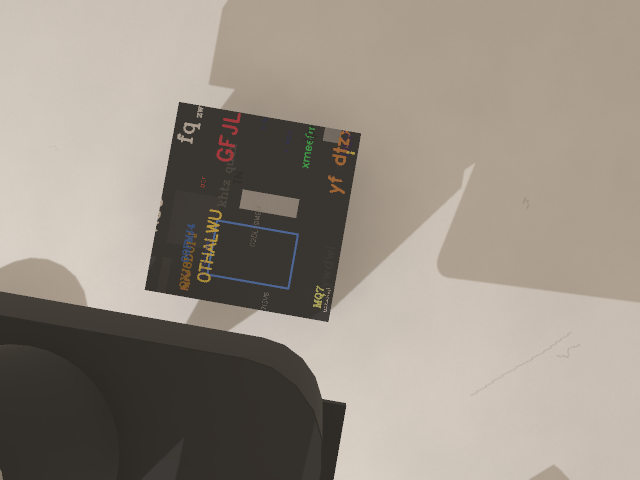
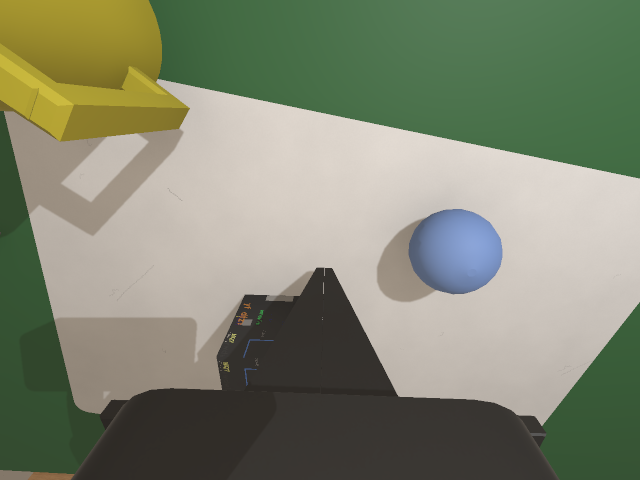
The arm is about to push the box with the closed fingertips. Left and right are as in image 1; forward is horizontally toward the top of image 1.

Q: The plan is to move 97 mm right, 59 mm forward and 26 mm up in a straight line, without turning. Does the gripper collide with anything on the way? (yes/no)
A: yes
